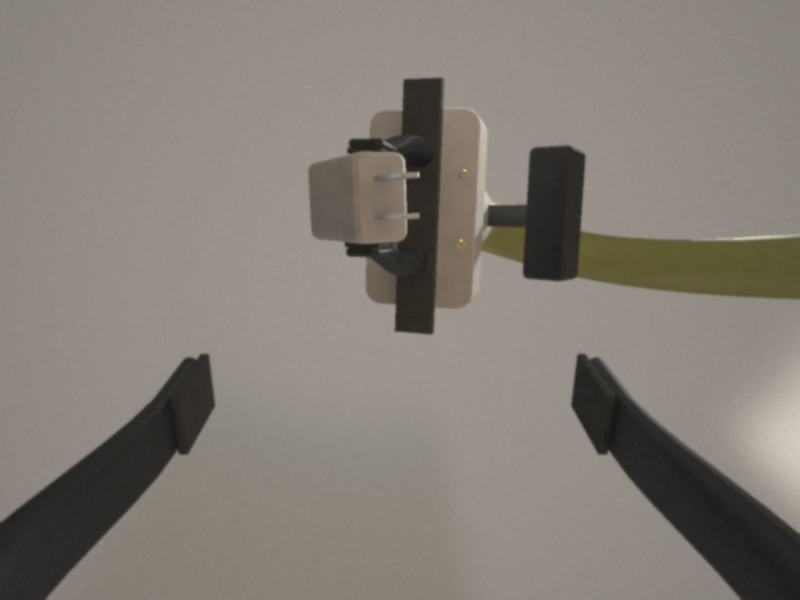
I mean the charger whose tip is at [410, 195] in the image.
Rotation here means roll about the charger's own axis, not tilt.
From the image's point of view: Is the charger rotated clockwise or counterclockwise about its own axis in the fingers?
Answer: Counterclockwise
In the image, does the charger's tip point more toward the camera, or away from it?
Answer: Toward
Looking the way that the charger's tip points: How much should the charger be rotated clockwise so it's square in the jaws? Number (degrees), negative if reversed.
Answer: -4.4
